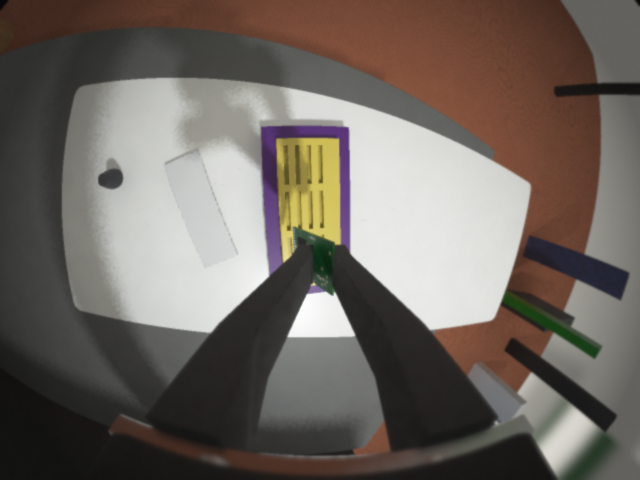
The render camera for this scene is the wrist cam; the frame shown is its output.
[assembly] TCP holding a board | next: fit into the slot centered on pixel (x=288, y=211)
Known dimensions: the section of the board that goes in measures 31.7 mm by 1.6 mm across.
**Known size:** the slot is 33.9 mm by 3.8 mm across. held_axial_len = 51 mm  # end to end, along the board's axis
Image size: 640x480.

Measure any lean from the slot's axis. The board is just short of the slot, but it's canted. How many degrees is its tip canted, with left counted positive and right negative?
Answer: +17°
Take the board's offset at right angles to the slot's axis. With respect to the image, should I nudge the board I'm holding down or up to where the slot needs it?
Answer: up
